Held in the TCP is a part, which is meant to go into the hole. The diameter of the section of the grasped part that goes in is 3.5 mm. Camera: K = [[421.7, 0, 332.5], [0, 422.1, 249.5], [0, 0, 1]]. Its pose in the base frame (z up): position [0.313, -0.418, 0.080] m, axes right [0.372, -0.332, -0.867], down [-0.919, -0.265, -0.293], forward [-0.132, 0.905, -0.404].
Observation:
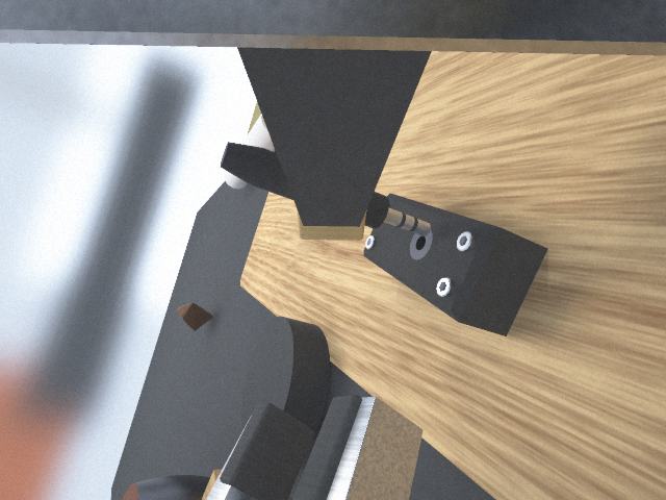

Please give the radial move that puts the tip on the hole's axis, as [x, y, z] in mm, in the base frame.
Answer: [-3.7, 3.9, 0.0]
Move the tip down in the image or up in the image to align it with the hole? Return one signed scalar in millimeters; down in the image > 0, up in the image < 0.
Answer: 3.6
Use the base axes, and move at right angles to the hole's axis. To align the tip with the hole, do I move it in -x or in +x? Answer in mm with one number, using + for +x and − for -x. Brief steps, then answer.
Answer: Move down in the image ≈ 3.6 mm, along [-1.00, -0.03, 0.00]
Move away from the camera ≈ 4.0 mm, along [-0.03, 1.00, 0.00]
x: 3.6 × -1.0 + 4.0 × -0.03 = -3.7 mm
So: -3.7
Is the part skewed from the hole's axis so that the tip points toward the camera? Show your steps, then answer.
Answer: Tip at x=427, y=230
50 mm back along its center line: x=228, y=156
If it were straight, that would be at x=231, y=151
The difference has a component of 1.0 px away from the camera
At about 0.62 px/mm, that's 1.0 / 0.62 = 1.6 mm
Its rear end leans asin(1.6 / 50) = 2° that way, so its tip points toward the camera
So: yes
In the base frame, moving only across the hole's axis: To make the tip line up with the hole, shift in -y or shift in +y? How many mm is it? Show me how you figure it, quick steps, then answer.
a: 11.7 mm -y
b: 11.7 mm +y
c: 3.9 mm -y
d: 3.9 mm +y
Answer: Move down in the image ≈ 3.6 mm, along [-1.00, -0.03, 0.00]
Move away from the camera ≈ 4.0 mm, along [-0.03, 1.00, 0.00]
y: 3.6 × -0.03 + 4.0 × 1.0 = 3.9 mm
So: d
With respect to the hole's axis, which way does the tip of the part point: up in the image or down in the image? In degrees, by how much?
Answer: 1° up
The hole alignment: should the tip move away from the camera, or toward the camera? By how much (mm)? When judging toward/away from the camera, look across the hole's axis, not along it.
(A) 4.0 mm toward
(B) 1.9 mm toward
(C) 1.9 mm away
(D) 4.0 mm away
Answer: D
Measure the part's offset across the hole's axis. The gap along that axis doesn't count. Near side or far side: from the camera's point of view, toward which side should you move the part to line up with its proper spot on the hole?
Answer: Far side
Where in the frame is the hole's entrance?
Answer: x=420, y=243
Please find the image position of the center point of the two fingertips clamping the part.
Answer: x=331, y=204
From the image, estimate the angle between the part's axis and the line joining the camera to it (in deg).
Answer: 57
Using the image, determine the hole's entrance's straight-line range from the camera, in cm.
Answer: 11.1 cm
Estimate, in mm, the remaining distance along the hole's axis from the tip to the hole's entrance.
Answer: 2.4 mm
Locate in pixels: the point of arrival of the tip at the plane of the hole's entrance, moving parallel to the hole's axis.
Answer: x=434, y=233
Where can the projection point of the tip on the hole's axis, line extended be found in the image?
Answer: x=413, y=240
